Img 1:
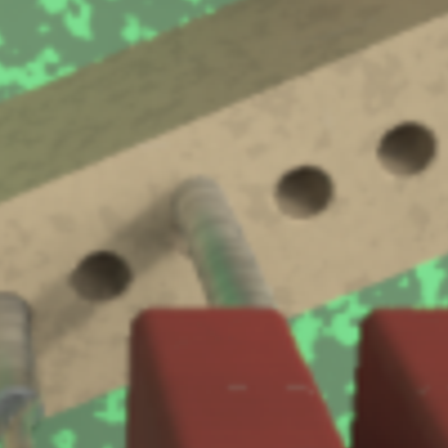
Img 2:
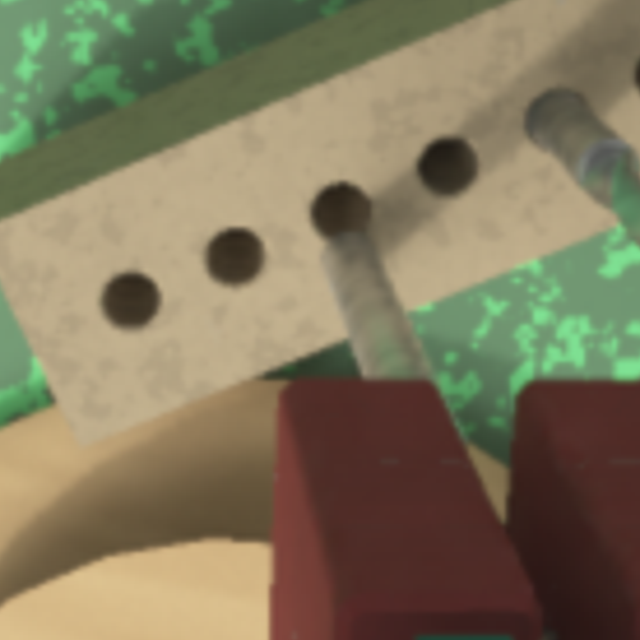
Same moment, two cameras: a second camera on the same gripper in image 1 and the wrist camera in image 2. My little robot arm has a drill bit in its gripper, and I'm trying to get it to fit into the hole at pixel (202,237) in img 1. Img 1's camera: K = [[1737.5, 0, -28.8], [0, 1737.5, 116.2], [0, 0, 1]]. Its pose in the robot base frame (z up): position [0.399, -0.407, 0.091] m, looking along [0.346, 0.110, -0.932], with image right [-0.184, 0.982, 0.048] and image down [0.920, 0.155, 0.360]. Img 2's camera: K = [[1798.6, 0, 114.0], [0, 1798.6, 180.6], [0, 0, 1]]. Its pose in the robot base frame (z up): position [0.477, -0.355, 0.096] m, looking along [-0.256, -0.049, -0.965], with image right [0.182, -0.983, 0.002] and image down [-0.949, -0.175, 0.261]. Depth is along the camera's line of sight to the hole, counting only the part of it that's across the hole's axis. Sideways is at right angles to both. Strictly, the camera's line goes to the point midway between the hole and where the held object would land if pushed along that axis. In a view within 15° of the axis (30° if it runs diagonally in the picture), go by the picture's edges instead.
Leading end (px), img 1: [197, 199]
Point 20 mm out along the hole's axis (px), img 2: [385, 309]
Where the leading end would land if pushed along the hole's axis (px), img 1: [197, 198]
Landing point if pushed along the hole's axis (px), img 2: [347, 254]
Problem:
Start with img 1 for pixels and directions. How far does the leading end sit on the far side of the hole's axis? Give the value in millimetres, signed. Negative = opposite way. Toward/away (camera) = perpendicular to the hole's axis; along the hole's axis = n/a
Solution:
-3.0
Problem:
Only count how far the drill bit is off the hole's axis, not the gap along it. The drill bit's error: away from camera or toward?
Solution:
Toward the camera.
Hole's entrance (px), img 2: [342, 211]
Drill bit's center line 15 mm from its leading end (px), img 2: [385, 343]
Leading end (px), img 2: [348, 256]
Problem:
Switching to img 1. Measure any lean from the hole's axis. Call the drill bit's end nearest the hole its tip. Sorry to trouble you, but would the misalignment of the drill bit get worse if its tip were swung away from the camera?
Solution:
Yes
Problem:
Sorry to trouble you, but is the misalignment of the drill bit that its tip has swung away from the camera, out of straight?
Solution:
Yes
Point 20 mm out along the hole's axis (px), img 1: [258, 377]
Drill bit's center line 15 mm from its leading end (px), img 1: [233, 285]
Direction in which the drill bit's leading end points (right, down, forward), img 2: [-0.02, -0.31, 0.95]
